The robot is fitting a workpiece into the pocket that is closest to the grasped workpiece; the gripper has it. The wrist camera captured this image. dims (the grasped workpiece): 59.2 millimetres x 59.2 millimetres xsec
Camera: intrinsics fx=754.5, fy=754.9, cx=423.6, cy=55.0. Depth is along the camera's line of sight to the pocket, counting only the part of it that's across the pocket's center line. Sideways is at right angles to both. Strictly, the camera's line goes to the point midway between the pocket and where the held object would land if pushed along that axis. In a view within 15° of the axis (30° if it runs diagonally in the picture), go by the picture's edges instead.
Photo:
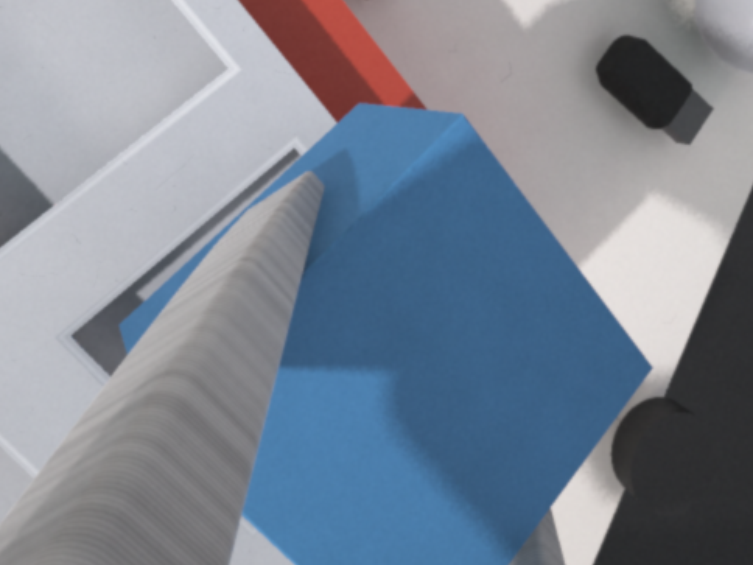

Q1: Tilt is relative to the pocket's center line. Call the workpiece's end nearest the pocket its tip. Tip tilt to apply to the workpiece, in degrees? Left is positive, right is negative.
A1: -8°

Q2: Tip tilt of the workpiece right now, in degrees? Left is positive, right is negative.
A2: +8°

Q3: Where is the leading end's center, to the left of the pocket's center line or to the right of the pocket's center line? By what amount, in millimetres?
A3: 14.5 mm right

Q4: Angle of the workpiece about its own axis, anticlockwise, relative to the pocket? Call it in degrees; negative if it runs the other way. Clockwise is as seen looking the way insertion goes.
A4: 1

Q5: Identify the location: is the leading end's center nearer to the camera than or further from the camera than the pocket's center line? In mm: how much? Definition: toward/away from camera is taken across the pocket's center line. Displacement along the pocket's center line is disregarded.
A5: 7.0 mm nearer

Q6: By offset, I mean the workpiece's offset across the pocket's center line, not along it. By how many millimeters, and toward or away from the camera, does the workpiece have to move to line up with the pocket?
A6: 7.0 mm away from the camera.

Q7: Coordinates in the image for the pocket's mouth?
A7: (274, 335)

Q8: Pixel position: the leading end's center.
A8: (341, 311)

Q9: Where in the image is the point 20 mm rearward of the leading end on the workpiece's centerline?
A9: (381, 342)

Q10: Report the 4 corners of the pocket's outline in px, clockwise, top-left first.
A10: (69, 337), (295, 147), (449, 333), (253, 525)

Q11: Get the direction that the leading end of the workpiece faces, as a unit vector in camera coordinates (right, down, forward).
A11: [-0.45, 0.02, 0.89]

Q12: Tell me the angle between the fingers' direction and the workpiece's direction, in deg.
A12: 33

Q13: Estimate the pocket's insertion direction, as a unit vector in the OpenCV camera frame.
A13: [-0.32, -0.01, 0.95]
